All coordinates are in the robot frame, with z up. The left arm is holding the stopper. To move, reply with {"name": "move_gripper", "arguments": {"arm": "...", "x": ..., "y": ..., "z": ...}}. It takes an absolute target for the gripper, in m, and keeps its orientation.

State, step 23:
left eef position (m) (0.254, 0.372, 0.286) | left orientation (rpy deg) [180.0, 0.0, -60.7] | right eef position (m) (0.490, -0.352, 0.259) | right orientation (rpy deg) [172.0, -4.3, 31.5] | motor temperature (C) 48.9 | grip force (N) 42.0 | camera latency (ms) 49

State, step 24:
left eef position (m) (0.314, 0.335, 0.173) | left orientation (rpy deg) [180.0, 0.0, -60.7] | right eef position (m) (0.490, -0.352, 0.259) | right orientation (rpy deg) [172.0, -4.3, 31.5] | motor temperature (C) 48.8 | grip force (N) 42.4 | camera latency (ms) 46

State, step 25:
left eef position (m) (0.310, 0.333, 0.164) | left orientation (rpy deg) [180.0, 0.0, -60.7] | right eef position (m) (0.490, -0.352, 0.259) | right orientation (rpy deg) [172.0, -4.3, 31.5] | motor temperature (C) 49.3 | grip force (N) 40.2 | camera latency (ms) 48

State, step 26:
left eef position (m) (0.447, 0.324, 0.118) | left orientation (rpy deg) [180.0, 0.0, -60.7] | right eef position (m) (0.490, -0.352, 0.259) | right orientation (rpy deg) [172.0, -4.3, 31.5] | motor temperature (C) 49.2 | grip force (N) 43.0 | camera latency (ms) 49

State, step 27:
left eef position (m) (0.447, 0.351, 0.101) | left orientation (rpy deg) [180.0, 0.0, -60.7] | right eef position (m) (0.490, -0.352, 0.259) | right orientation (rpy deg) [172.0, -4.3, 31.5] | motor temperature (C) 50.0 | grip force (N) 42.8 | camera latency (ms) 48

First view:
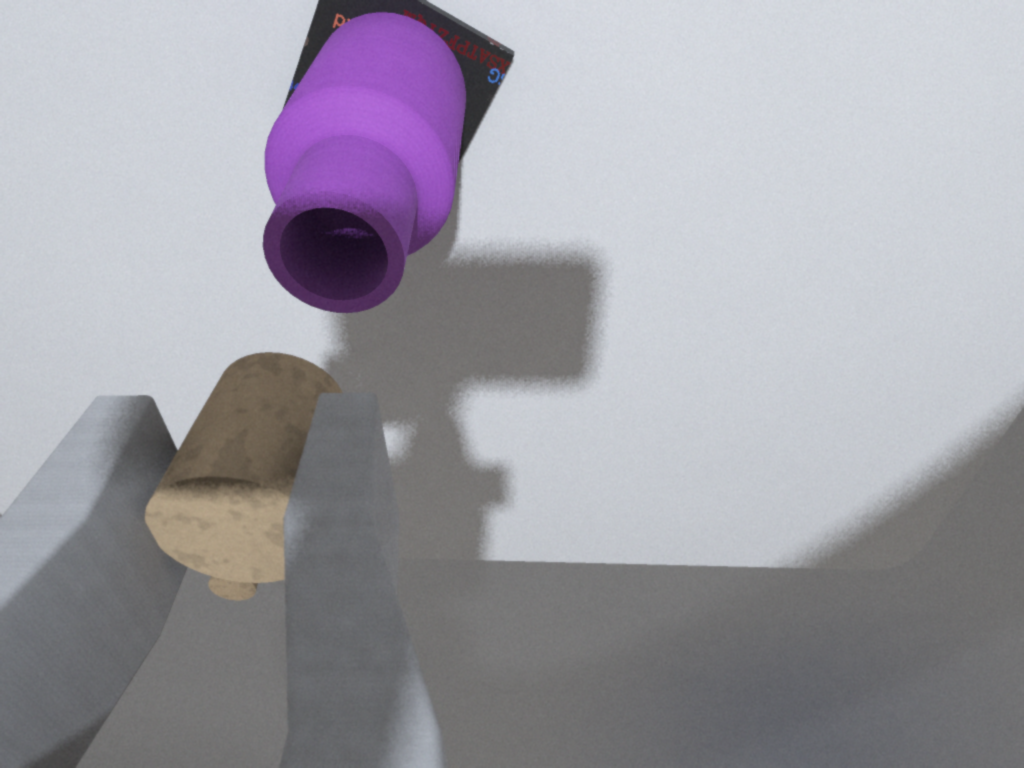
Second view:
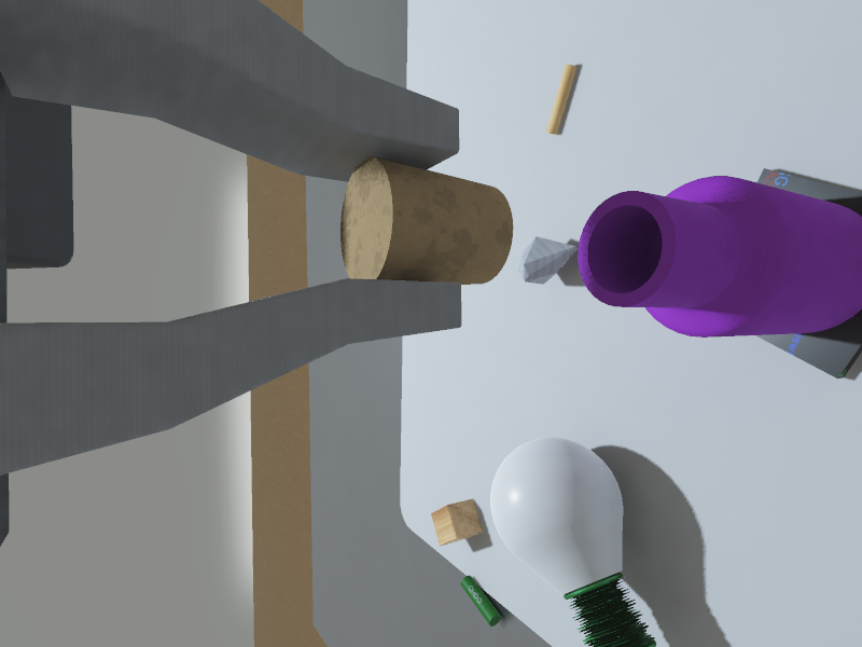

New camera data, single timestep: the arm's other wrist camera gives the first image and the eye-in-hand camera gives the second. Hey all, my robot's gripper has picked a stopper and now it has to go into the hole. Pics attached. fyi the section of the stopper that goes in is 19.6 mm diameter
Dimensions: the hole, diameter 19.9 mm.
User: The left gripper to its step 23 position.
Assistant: {"name": "move_gripper", "arguments": {"arm": "left", "x": 0.254, "y": 0.372, "z": 0.286}}

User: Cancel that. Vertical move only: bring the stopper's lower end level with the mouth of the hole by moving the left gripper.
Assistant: {"name": "move_gripper", "arguments": {"arm": "left", "x": 0.447, "y": 0.351, "z": 0.061}}

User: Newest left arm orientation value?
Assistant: [180.0, 0.0, -60.7]
